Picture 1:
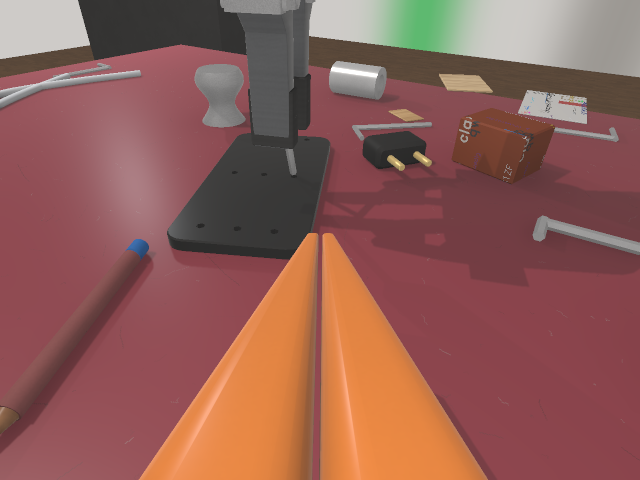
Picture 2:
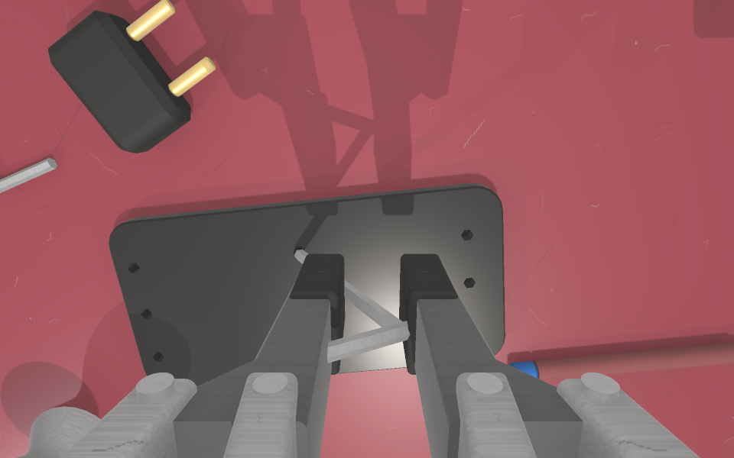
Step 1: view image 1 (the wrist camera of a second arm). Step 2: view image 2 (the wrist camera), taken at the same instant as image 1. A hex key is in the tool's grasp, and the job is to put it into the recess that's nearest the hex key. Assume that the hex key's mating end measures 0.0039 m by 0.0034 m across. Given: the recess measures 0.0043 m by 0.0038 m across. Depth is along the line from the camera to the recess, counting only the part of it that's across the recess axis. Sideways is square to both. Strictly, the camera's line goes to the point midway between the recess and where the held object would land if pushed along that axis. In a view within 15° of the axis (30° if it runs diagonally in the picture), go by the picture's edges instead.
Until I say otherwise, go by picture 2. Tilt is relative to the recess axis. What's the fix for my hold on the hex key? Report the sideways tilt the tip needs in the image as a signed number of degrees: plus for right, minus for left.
24.8°
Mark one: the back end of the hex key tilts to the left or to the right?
right
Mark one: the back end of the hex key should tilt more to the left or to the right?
left
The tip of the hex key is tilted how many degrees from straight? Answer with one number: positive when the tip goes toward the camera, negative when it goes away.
-15.0°
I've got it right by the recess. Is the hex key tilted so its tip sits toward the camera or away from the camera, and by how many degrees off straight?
Tip away from the camera, 15.0°
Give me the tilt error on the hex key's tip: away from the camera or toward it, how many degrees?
Away from the camera, 15.0°
